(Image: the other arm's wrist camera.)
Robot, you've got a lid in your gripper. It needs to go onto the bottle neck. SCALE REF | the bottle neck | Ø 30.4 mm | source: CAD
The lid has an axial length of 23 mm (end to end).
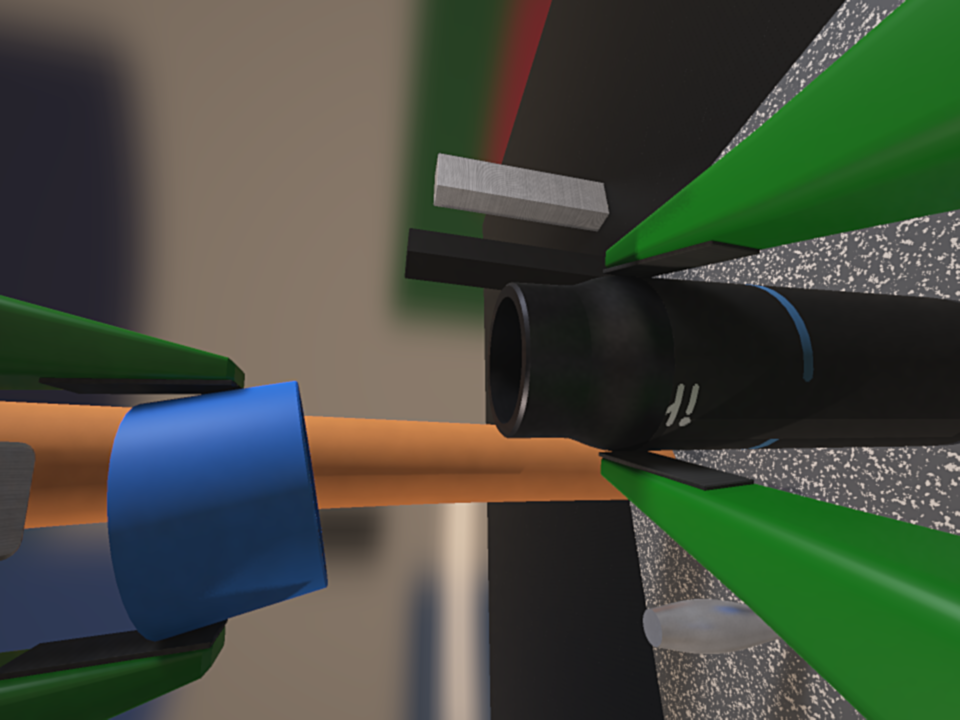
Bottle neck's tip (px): (503, 360)
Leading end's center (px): (312, 479)
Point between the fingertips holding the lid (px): (230, 502)
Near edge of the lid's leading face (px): (312, 492)
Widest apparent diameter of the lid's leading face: 208 px
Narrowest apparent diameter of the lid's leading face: 4 px
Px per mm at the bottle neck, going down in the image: 5.0
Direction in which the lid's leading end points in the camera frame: [0.92, -0.14, 0.37]
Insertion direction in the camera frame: [0.98, 0.03, 0.20]
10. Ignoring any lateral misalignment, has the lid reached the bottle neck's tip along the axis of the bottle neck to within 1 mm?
No
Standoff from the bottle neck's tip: 35 mm
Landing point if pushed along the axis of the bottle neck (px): (502, 474)
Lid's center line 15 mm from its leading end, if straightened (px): (219, 482)
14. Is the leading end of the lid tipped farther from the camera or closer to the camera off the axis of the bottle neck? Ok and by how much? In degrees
9.0° farther
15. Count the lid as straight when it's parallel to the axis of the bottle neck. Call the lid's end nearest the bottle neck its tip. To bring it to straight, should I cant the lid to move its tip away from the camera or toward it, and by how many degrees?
Tip toward the camera, 9.0°
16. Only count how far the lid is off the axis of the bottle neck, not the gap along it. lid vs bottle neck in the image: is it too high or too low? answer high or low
low
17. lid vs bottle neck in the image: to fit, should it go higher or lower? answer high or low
high
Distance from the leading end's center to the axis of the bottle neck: 22 mm
